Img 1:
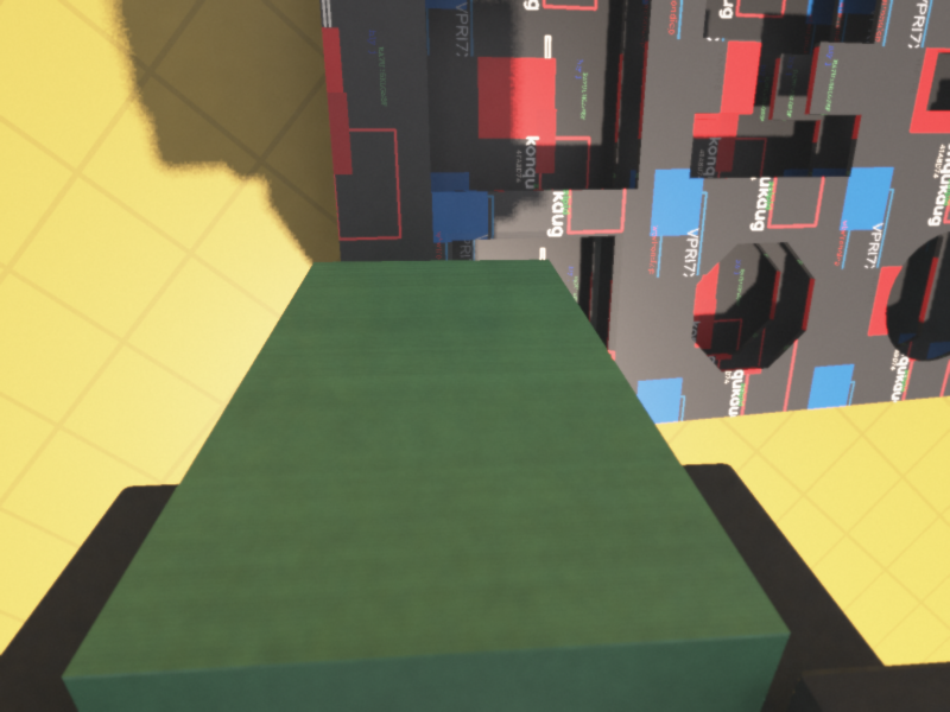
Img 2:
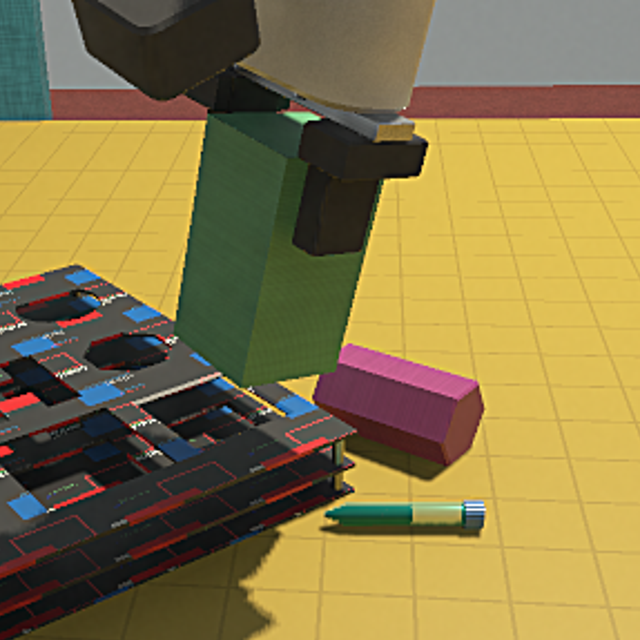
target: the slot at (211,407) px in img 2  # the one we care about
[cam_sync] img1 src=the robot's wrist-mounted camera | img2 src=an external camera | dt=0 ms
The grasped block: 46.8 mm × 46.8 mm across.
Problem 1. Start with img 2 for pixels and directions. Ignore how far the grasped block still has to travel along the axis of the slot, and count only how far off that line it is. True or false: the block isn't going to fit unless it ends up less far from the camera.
False
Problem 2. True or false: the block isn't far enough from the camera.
True
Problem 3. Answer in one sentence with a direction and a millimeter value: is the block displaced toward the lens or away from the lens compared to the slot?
It is displaced 29.2 mm toward the lens.
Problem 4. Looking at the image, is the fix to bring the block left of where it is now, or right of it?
The fix is to bring it left.
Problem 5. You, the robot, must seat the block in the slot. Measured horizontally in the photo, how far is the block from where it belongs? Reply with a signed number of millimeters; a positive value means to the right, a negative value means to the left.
+18.1 mm
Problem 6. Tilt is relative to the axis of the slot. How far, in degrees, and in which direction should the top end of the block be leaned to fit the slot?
11° to the left
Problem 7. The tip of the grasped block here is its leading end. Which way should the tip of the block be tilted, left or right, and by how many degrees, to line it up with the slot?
Right, 11 degrees
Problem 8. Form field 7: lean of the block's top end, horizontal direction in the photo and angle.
Right, 11°
